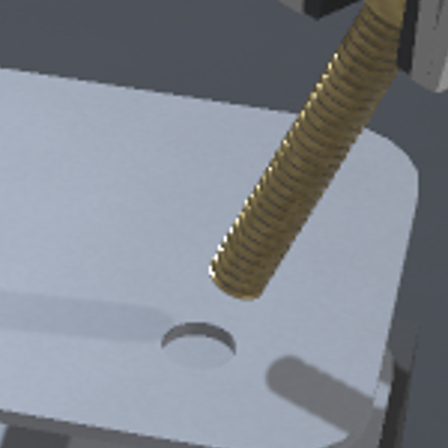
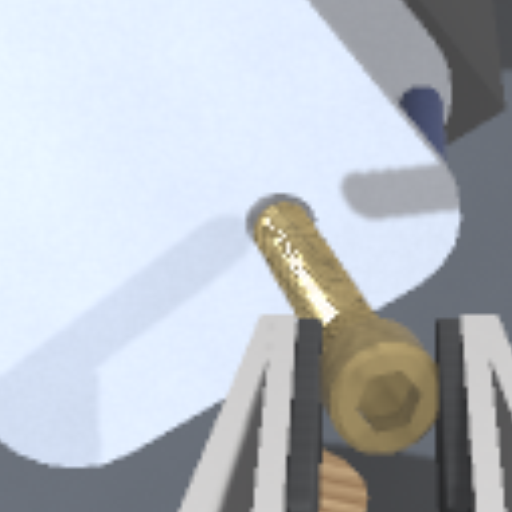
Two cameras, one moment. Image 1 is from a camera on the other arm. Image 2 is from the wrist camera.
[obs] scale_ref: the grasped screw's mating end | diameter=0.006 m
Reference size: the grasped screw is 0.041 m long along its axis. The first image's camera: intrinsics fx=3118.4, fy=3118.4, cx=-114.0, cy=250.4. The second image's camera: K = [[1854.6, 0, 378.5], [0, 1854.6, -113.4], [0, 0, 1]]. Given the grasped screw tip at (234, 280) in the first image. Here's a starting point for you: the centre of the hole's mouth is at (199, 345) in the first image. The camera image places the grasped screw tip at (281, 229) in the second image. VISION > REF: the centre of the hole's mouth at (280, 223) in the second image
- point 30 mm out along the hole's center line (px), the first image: (222, 91)
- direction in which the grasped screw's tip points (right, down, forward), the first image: [-0.36, 0.72, 0.60]
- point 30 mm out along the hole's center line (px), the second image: (264, 417)
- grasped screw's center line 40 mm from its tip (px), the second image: (386, 397)
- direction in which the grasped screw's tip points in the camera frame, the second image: [-0.26, -0.15, 0.95]
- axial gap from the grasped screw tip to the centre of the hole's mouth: 6.5 mm
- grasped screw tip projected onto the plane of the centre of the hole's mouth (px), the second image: (284, 193)
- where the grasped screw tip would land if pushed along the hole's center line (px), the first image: (229, 332)
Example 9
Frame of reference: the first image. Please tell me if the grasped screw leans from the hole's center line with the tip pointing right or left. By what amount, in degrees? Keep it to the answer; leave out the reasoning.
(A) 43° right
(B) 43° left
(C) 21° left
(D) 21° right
C
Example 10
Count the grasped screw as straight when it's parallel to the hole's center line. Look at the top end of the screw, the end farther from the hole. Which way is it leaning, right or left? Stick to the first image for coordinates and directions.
Right
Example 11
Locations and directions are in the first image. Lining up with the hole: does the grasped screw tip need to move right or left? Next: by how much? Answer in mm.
left, 2.8 mm
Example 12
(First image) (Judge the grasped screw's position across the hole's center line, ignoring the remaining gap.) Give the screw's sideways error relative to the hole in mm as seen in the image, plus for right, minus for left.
+2.8 mm
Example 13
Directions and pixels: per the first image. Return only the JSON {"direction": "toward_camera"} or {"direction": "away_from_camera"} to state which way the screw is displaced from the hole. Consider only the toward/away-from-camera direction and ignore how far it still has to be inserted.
{"direction": "away_from_camera"}
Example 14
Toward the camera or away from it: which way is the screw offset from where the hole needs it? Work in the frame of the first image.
Away
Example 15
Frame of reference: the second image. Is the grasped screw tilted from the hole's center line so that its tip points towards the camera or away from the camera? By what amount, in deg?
away, 16°
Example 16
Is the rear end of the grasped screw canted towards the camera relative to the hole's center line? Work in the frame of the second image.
yes
